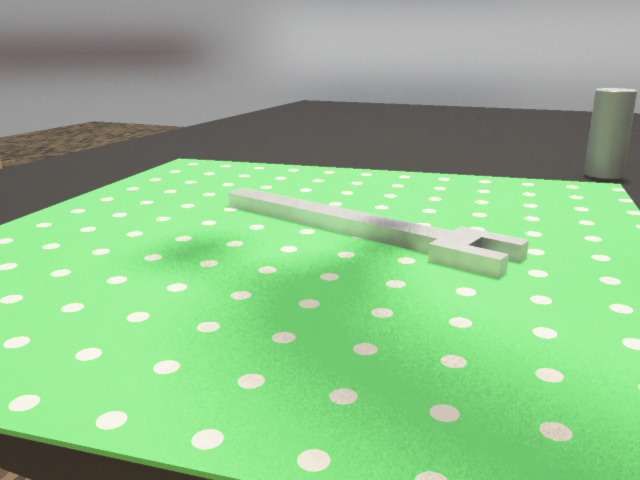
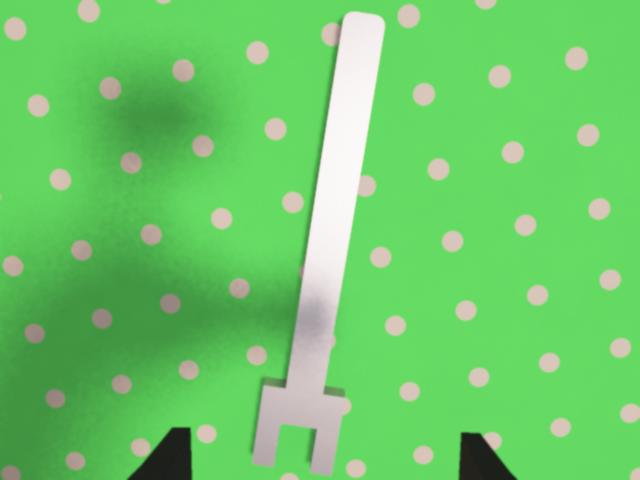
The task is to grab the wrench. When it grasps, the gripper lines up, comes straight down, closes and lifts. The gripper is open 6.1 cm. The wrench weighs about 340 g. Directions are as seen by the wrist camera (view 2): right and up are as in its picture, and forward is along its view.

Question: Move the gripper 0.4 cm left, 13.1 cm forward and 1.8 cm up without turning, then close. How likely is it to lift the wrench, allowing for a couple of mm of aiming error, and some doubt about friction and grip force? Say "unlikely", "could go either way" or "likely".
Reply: could go either way

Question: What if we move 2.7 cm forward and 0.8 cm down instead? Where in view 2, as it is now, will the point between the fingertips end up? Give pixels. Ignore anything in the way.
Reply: (324, 467)

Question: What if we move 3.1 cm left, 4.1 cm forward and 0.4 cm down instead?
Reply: (219, 435)
